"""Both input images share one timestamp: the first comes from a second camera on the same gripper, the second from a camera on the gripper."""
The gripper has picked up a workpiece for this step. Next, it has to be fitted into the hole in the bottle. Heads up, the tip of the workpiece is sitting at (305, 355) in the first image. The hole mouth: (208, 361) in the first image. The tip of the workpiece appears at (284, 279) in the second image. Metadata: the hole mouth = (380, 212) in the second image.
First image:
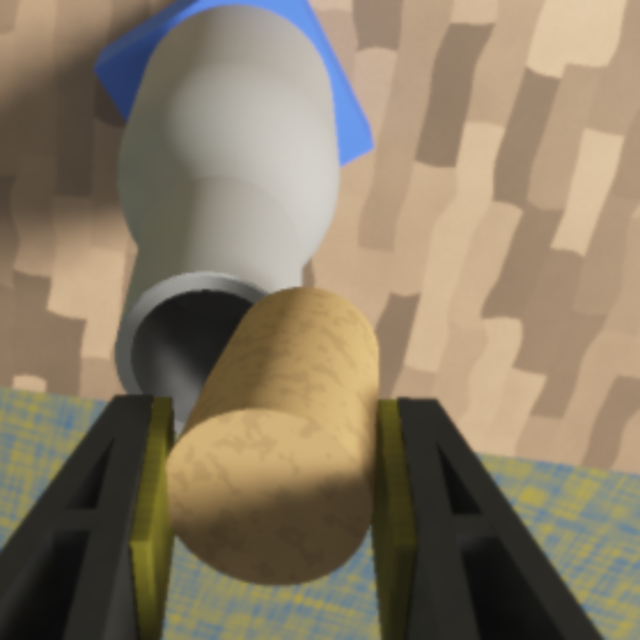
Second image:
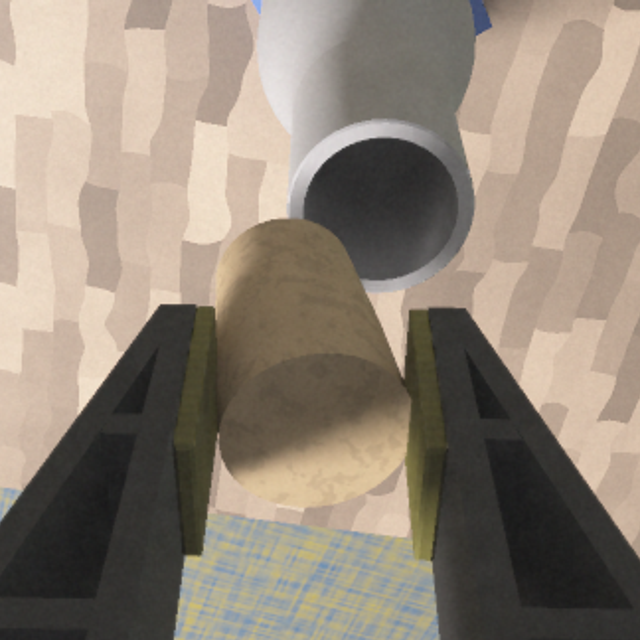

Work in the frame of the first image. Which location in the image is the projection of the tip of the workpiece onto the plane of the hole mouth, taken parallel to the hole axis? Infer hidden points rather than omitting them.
(305, 323)
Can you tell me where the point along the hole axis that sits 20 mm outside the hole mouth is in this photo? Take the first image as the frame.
(200, 433)
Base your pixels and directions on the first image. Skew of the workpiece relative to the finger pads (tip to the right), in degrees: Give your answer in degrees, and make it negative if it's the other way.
8
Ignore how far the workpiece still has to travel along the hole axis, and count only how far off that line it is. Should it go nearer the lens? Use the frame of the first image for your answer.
No
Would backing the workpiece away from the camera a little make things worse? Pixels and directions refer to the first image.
No
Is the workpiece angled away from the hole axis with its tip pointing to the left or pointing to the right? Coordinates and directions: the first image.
right
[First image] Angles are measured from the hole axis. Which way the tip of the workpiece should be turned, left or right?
It should be turned to the left.
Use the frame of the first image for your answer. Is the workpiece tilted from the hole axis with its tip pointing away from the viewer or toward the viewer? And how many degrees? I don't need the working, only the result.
away, 1 degree
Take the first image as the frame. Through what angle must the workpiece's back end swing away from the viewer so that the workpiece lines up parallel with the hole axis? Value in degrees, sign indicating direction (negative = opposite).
1
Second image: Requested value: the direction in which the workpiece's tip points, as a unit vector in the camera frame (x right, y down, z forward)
[-0.11, -0.66, 0.74]
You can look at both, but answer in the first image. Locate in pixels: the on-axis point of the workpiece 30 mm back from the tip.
(274, 469)
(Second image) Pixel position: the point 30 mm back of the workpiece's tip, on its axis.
(310, 400)
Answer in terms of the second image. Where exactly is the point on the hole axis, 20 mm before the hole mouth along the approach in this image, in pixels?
(386, 277)
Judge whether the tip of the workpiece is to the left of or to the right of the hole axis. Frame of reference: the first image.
right
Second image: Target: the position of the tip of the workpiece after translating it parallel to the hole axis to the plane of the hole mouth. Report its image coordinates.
(285, 249)
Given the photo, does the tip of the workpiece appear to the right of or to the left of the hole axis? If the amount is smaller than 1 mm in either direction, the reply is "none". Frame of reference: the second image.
left
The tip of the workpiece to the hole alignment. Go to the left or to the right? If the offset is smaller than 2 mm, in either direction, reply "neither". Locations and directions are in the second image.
right
